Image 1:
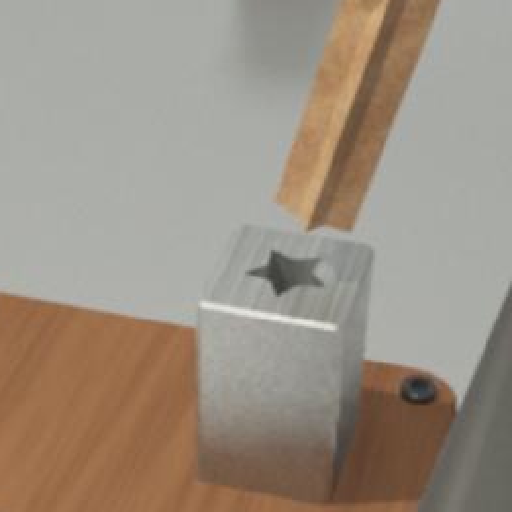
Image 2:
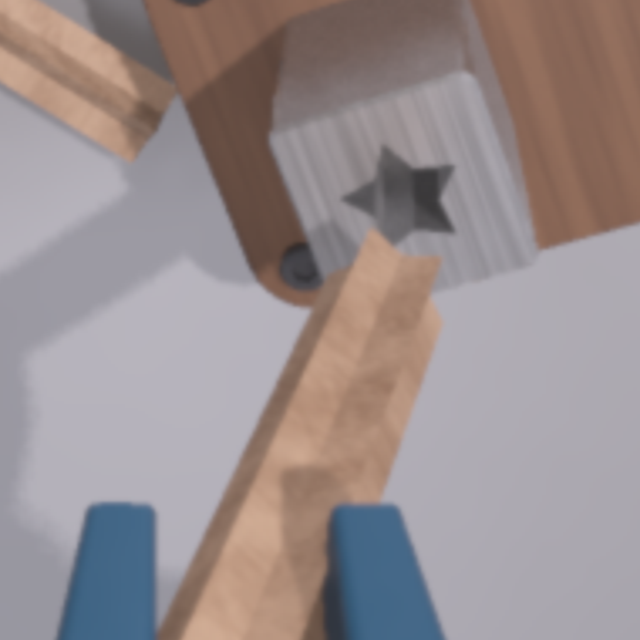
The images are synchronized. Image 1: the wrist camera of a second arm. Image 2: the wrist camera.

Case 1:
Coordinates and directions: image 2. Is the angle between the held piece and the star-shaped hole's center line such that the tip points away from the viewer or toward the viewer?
Toward

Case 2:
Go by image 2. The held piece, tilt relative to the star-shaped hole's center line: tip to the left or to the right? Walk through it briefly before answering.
Tip at (391, 281)
30 mm back along its center line: (286, 536)
If it were straight, that would be at (396, 518)
The difference has a component of 112.2 px to the left
At about 16.47 px/mm, that's 112.2 / 16.47 = 6.8 mm
Its back end leans asin(6.8 / 30) = 13° that way, so its tip points to the right
So: Right

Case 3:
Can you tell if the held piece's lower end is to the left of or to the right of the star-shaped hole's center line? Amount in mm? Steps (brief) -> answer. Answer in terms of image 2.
Tip at (391, 281), star-shaped hole at (403, 199)
Gap along the axis ≈ 6.8 mm
Pushed straight in, it lands at (391, 241)
Its miss has a component of 13.8 px to the left
Scale that way ≈ 12.62 px/mm
Offset = 13.8 / 12.62 = 1.1 mm
So: Left, 1.1 mm

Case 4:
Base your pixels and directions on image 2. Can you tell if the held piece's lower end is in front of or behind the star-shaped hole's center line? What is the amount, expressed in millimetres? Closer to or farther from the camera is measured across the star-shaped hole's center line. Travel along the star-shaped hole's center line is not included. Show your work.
Image 2: tip at (391, 281), star-shaped hole at (403, 199)
Image 1: tip at (315, 211), star-shaped hole at (287, 272)
Let g be the gap along the axis, d the offset away from image 2's camera, and s the offset to the right in image 2
s ≈ -1.1 mm
In image 2 it looks 6.2 mm out along the axis: 0.43 g + 0.9 d + 0.01 s = 6.2
In image 1 it looks 7.1 mm out along the axis: 0.82 g + 0.49 d + 0.28 s = 7.1
Solving: g = 6.9 mm, d = 3.6 mm
So: Behind, 3.6 mm

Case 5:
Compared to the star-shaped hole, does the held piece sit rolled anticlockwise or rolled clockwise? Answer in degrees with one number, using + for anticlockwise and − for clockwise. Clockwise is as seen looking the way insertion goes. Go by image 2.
-1
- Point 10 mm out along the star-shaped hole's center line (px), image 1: (291, 198)
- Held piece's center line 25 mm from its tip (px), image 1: (385, 19)
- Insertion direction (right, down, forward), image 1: [-0.02, 0.79, 0.62]
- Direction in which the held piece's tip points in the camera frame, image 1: [-0.25, 0.72, 0.64]
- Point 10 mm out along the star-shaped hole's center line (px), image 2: (405, 257)
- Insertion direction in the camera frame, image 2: [0.14, -0.29, 0.95]
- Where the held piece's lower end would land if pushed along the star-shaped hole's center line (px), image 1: (312, 260)
